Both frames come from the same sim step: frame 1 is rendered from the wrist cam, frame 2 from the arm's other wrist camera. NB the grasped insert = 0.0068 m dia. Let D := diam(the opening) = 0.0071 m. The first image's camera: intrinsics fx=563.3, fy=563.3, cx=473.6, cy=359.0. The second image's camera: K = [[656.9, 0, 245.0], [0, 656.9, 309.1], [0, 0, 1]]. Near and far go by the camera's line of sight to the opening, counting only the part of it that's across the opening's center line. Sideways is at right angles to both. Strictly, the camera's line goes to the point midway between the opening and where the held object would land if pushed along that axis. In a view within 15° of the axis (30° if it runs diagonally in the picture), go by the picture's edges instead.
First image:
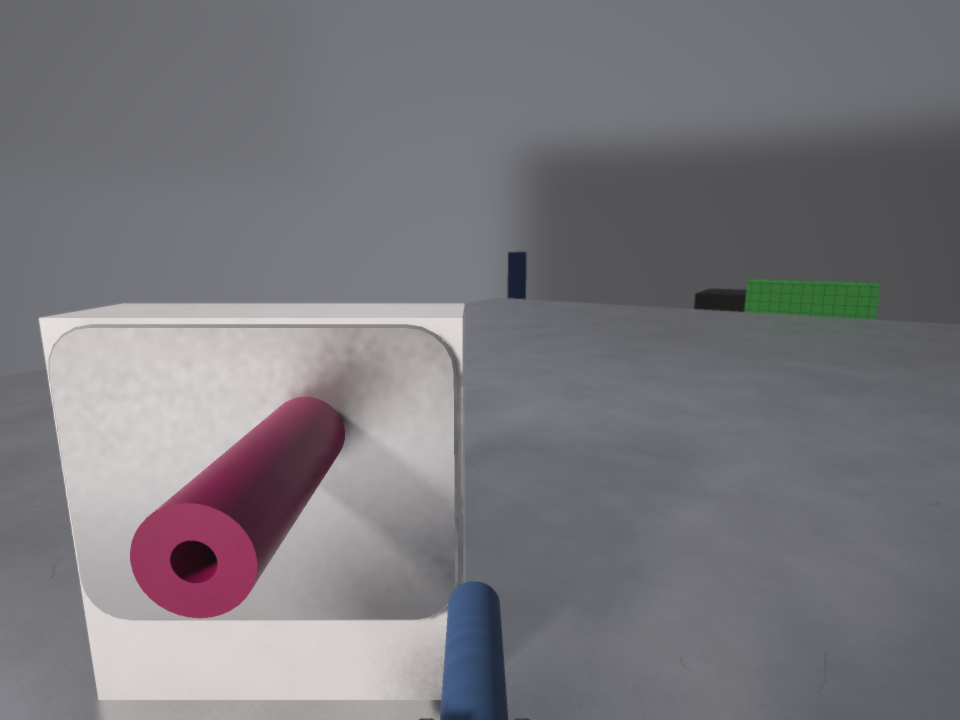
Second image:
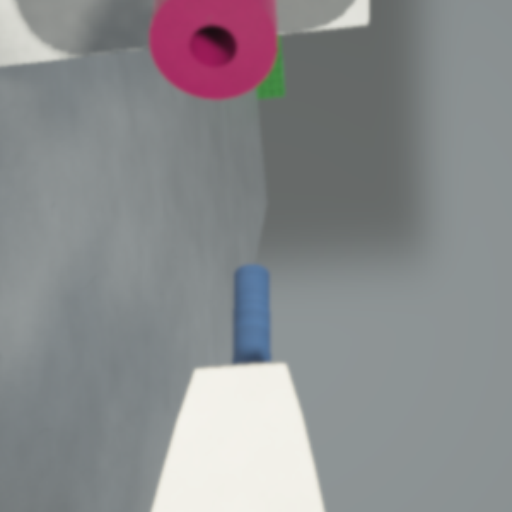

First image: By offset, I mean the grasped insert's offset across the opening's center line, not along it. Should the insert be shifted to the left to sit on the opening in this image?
Yes
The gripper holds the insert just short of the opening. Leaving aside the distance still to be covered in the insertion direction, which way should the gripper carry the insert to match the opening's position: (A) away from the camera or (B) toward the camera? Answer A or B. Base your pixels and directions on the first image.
A
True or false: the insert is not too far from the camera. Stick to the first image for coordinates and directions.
True
